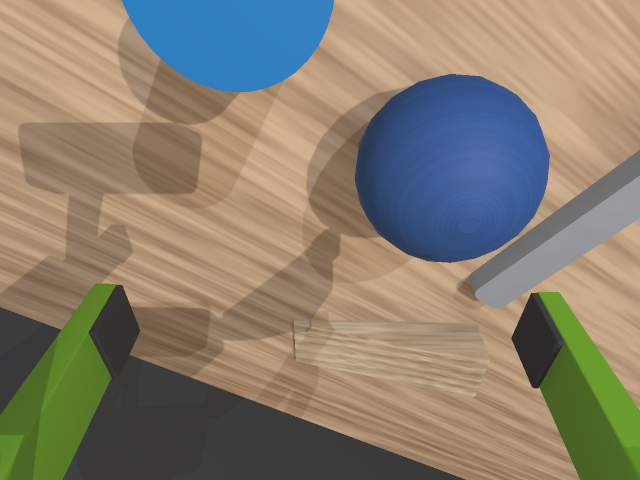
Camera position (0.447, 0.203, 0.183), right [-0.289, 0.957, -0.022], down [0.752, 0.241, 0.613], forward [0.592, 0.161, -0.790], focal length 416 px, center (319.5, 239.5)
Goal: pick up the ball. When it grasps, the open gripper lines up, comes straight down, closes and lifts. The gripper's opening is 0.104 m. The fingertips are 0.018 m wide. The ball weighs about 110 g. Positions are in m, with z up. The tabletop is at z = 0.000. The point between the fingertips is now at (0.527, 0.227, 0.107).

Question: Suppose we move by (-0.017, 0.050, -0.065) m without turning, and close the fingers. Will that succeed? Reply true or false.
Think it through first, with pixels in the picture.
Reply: Open fingertips: (328, 183) and (598, 187)
Their height above the table: 0.042 m
Way in: clear.
The fingers overlap it by 0.030 m from their tips.
Width at the pads: 0.069 m
Once gripped, the pads press on it about 10° from head-on.
Weight: about 110 g
Center of mass: (445, 171), 0.003 m horizontally from the middle of where it's gripped
The pads can hold that.
Answer: true
